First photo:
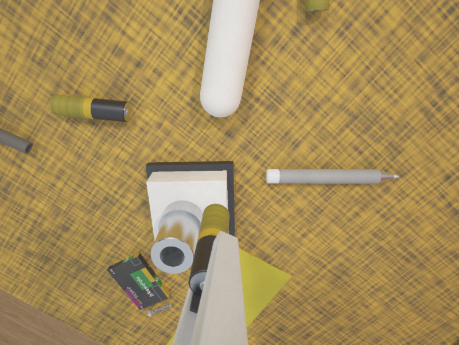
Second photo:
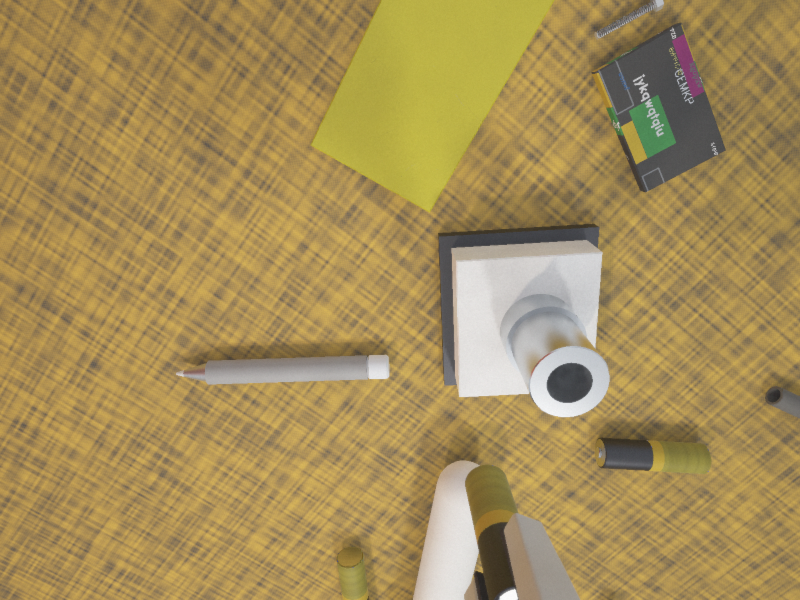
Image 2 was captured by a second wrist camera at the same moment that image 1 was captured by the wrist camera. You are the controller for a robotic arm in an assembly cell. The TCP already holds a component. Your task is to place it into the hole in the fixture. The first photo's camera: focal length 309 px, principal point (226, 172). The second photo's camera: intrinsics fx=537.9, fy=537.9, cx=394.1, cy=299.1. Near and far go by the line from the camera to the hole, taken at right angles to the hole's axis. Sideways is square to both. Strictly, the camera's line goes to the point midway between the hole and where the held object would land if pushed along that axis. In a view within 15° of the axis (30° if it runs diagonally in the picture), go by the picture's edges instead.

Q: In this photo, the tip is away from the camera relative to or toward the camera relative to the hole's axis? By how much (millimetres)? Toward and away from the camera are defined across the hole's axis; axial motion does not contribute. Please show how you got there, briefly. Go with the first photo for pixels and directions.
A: The first photo: tip at (216, 214), hole at (172, 256)
The second photo: tip at (485, 482), hole at (569, 383)
Let g be the gap along the axis, d the offset away from the first photo's camera, and s the offset to the right in the first photo
s ≈ 19.4 mm
In the first photo it looks -26.6 mm out along the axis: 0.63 g + 0.77 d - 0.06 s = -26.6
In the second photo it looks 16.1 mm out along the axis: 0.55 g - 0.61 d - 0.57 s = 16.1
Solving: g = 6.7 mm, d = -38.5 mm
Final answer: toward, 38.5 mm

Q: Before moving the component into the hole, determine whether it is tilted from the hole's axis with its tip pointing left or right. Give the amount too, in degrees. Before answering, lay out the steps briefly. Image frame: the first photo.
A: Tip at (216, 214)
20 mm back along its center line: (213, 237)
If it were straight, that would be at (214, 236)
The difference has a component of 0.5 px left
At about 2.08 px/mm, that's 0.5 / 2.08 = 0.2 mm
Its rear end leans asin(0.2 / 20) = 1° that way, so its tip points right
Final answer: right, 1°
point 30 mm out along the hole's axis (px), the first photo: (161, 293)
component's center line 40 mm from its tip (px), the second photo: (511, 576)
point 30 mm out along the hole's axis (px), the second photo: (601, 437)
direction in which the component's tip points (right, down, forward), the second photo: [-0.01, -0.31, 0.95]
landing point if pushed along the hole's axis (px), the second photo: (483, 469)
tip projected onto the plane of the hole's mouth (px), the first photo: (217, 208)

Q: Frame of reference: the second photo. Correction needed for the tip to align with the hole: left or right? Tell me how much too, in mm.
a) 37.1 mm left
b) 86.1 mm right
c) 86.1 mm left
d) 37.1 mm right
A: d

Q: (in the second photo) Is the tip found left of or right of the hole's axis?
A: left

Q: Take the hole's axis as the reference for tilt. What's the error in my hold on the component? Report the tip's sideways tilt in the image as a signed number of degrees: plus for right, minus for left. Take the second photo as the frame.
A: -2°

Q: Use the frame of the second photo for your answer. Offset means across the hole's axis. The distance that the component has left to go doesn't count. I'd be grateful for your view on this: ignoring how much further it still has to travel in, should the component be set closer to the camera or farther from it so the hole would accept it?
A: closer

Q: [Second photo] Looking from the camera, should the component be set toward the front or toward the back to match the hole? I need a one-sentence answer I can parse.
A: It should be set toward the front.
